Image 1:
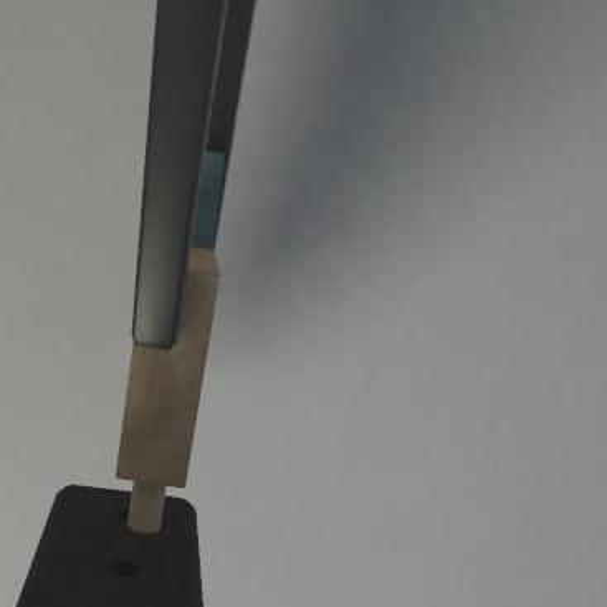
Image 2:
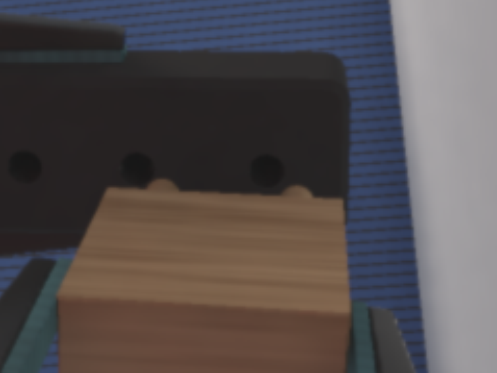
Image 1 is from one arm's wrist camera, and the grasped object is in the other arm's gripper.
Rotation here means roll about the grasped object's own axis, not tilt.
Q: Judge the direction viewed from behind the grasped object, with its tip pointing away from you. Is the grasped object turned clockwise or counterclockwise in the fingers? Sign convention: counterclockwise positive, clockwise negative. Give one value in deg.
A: 6
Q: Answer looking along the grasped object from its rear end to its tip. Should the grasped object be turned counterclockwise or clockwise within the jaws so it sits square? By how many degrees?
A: clockwise, 6 deg
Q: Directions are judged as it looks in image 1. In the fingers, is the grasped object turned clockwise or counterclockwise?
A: counterclockwise
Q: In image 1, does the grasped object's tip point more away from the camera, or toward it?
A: away
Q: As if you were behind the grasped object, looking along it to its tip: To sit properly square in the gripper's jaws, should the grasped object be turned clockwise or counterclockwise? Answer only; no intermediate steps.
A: clockwise
